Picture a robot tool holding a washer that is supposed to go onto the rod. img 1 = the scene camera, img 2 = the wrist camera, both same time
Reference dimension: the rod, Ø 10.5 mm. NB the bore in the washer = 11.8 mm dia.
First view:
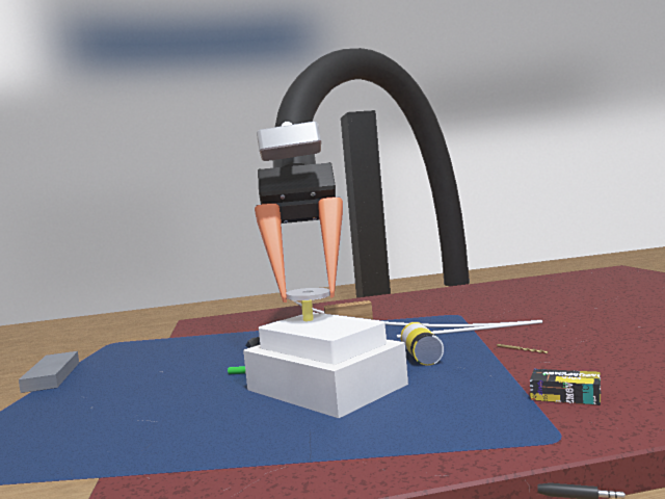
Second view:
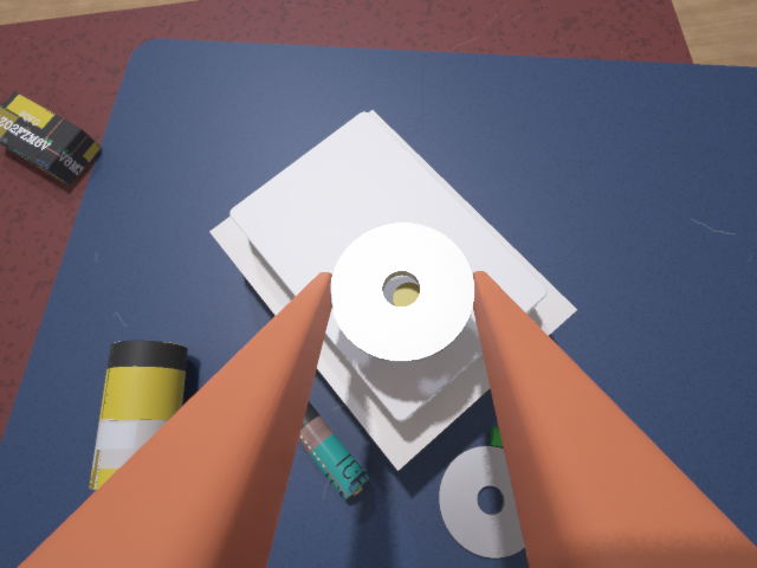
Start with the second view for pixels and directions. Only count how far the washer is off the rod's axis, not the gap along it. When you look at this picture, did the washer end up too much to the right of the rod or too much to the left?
left
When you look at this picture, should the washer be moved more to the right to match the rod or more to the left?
right
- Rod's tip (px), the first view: [306, 300]
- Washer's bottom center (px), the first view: [308, 296]
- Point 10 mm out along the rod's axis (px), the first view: [305, 291]
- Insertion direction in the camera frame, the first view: [0.09, 0.99, 0.09]
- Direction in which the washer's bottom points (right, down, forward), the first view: [0.06, 0.99, 0.09]
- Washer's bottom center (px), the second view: [402, 293]
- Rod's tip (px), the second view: [409, 297]
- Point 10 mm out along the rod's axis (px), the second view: [409, 288]
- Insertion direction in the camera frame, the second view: [0.07, 0.30, 0.95]
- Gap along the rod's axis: 4.7 mm
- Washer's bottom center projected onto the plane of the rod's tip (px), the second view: [402, 297]
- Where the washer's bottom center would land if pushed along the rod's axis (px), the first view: [308, 300]
